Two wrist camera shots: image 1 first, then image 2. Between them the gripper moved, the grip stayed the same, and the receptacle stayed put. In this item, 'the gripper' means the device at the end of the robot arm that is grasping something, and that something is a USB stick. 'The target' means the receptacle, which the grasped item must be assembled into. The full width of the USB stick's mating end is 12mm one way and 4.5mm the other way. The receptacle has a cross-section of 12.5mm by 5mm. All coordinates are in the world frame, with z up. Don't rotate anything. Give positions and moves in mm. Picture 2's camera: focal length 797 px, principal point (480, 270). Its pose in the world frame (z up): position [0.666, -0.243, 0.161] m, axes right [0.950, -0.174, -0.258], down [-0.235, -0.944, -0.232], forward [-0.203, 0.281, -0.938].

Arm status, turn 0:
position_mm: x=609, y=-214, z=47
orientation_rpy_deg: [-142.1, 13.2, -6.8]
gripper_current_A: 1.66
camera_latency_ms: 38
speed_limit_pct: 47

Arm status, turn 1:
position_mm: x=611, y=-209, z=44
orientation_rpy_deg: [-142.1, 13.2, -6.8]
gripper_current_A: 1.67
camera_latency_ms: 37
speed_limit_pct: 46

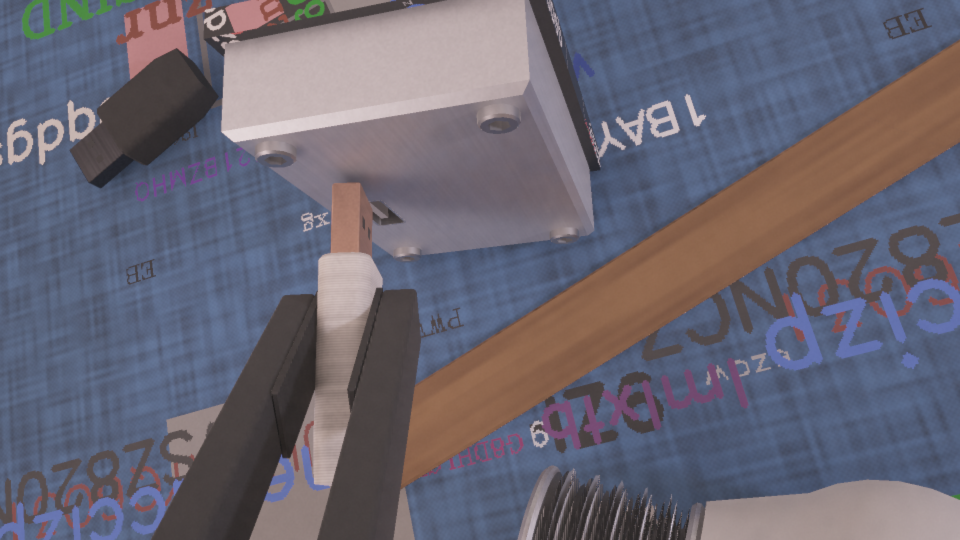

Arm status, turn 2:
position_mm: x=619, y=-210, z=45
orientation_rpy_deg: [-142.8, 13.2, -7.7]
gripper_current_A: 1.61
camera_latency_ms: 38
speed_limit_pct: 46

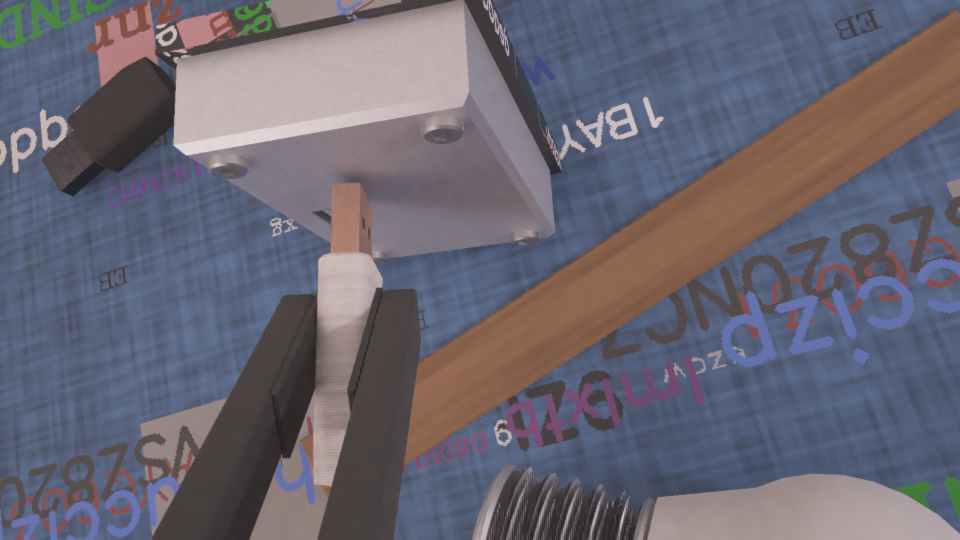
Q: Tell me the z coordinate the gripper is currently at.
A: 45 mm
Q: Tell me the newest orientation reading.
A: [-142.8, 13.2, -7.7]
